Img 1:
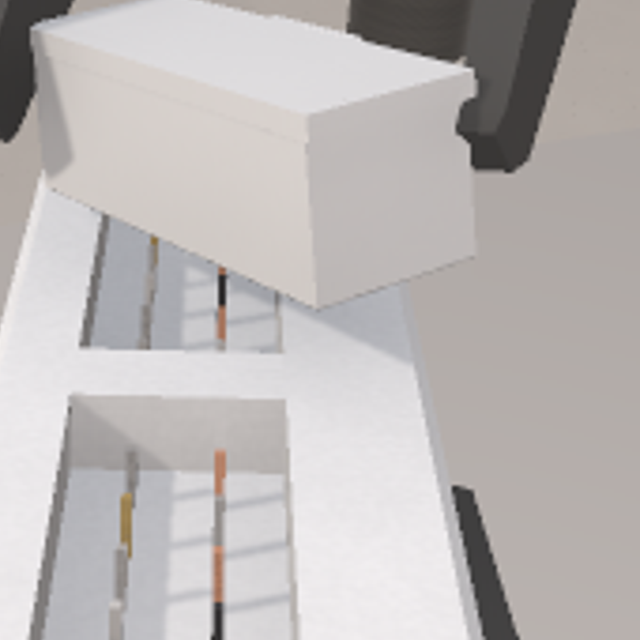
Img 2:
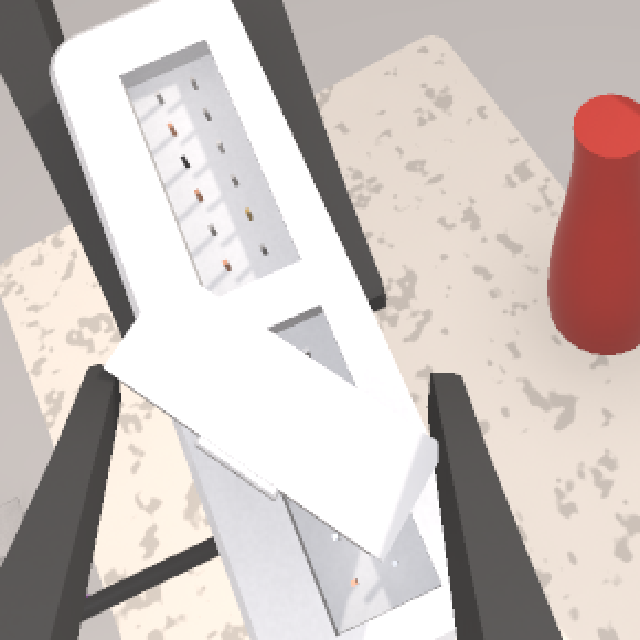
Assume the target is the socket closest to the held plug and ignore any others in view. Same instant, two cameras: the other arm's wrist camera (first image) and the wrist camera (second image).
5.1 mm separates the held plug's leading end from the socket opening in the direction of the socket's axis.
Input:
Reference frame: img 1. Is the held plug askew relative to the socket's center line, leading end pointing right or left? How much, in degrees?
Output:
Right, 6 degrees

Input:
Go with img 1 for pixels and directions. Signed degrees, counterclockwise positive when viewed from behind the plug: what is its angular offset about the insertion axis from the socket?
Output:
+34

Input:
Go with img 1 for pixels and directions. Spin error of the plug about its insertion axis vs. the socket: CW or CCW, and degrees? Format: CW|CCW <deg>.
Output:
CCW 34

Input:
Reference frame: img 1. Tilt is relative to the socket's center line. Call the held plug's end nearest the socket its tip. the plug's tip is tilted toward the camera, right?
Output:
yes

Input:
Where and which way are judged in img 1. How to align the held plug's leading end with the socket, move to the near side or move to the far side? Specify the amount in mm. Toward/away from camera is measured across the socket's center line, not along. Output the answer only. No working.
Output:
Far side, 7.3 mm

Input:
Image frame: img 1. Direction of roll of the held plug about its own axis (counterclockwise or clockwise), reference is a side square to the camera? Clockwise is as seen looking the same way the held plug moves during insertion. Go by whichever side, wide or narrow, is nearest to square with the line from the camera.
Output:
Counterclockwise

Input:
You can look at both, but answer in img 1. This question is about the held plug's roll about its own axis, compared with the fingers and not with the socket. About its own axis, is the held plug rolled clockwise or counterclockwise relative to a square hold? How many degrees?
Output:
Clockwise, 32 degrees

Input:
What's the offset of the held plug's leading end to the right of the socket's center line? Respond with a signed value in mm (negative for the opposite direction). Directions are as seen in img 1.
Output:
4.5

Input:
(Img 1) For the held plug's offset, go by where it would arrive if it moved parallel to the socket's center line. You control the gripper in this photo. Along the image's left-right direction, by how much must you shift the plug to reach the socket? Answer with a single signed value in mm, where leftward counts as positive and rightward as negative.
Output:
+4.5 mm
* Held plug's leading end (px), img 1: (243, 221)
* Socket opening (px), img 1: (187, 243)
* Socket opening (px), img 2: (327, 460)
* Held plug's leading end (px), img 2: (272, 418)
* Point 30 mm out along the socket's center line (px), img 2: (308, 439)
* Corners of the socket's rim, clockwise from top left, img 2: (224, 347), (320, 304), (442, 585), (336, 636)
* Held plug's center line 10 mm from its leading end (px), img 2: (272, 410)
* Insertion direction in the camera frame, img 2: [0.10, 0.42, 0.90]
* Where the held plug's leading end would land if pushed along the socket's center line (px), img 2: (276, 423)
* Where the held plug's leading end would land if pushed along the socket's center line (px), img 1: (241, 281)
